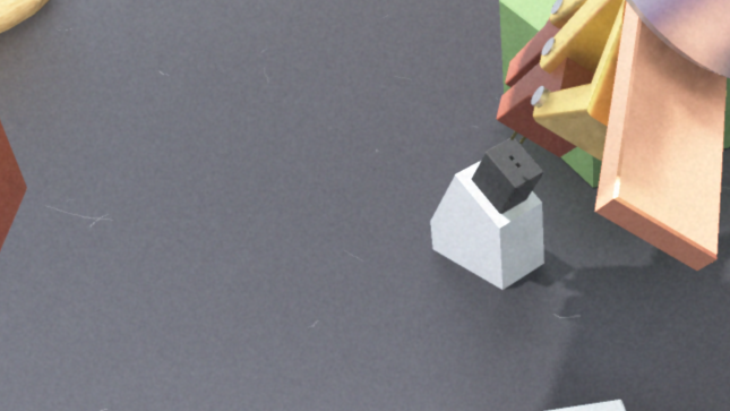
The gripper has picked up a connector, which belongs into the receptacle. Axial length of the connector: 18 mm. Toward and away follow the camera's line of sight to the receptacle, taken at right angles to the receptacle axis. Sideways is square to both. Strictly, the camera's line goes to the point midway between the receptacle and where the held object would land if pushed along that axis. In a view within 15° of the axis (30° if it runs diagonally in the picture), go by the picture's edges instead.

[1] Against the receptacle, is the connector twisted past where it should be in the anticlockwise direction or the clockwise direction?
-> anticlockwise
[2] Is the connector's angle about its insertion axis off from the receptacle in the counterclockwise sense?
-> Yes.
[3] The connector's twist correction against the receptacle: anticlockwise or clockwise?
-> The twist correction is clockwise.
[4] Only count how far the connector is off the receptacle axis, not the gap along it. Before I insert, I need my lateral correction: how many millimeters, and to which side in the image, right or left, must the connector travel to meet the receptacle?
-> 2.5 mm, right
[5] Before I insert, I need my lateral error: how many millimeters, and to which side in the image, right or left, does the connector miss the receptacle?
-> 2.5 mm, left
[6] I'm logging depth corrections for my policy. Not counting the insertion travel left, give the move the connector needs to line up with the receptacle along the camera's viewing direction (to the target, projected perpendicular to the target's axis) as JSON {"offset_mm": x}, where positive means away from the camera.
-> {"offset_mm": 2.0}
